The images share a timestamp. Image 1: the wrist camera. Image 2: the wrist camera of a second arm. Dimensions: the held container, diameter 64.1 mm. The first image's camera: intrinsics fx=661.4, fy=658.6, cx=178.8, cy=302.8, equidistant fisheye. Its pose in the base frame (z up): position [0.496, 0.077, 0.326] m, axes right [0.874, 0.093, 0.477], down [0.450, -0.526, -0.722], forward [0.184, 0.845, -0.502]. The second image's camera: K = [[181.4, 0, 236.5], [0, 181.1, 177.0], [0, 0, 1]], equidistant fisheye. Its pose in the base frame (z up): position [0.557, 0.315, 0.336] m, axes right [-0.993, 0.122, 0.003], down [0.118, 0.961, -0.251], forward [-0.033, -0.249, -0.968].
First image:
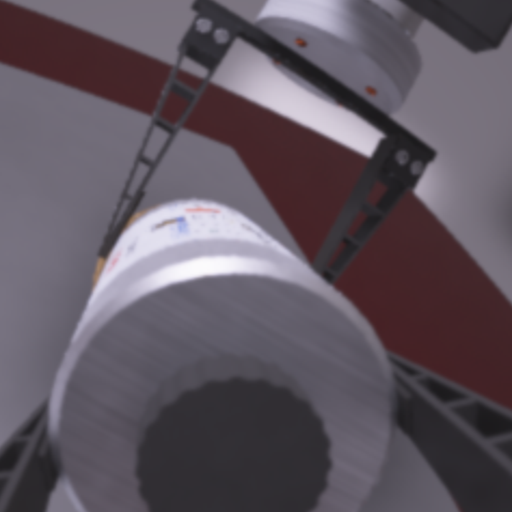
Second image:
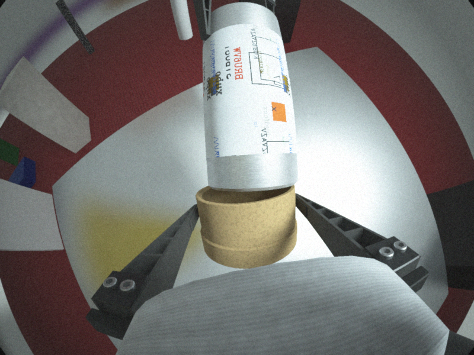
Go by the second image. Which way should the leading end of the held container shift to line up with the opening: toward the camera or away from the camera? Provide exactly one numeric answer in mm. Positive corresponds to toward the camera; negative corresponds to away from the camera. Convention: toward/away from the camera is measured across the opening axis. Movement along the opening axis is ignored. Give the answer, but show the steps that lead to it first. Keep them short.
The second image: leading end at (253, 184), opening at (244, 187)
The first image: leading end at (192, 284), opening at (195, 306)
Let g be the gap along the axis, d the offset away from the second image's camera, and s the offset to the right in the second image
s ≈ 6.5 mm
In the second image it looks 1.8 mm out along the axis: 0.97 g + 0.25 d - 0.01 s = 1.8
In the first image it looks 4.5 mm across the axis (right is positive): -0.96 d - 0.28 s = 4.5
Solving: g = 3.6 mm, d = -6.6 mm
So: -6.6

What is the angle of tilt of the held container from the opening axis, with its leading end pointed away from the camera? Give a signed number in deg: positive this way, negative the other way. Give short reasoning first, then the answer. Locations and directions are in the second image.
If it were straight, the held container would be seen about 76° from end-on
It's seen about 82° from end-on
Its tail end leans 82 - 76 = 6° away from the camera, so its leading end points toward the camera
So: -6

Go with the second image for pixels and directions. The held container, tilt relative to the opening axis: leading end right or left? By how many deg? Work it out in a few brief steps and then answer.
Leading end at (253, 184)
50 mm back along its center line: (248, 115)
If it were straight, that would be at (246, 113)
The difference has a component of 2.9 px right
At about 1.42 px/mm, that's 2.9 / 1.42 = 2.0 mm
Its tail end leans asin(2.0 / 50) = 2° that way, so its leading end points left
So: 2° left
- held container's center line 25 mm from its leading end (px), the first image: (195, 299)
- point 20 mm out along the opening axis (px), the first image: (203, 316)
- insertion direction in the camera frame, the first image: [-0.12, -0.16, 0.98]
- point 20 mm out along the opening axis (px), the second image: (242, 161)
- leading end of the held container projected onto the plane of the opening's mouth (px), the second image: (253, 188)
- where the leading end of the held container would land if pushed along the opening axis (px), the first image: (190, 283)
